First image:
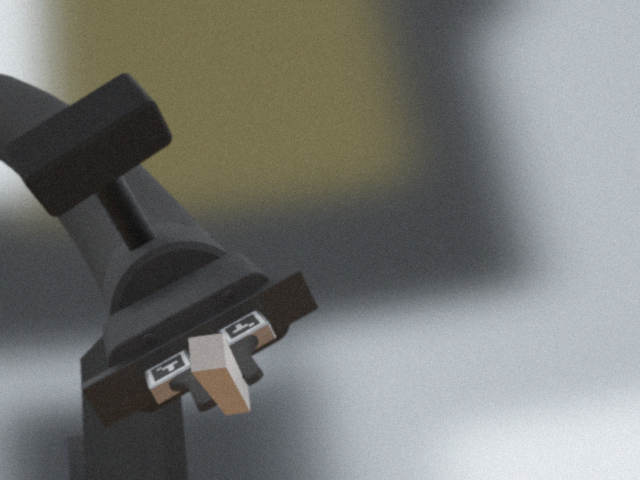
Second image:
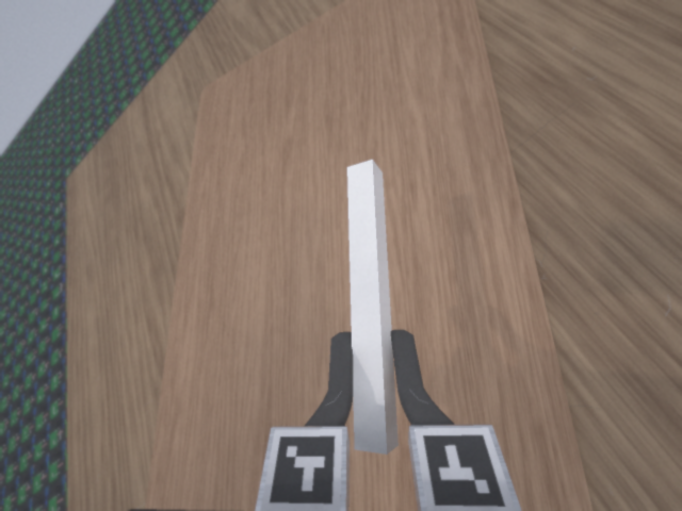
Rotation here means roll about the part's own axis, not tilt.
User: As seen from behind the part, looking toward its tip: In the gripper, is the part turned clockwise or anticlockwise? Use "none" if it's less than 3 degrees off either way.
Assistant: Anticlockwise

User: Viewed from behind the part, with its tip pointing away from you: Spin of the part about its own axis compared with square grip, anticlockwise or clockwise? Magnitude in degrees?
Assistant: 22 degrees anticlockwise

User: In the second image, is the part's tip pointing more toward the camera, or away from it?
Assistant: Away
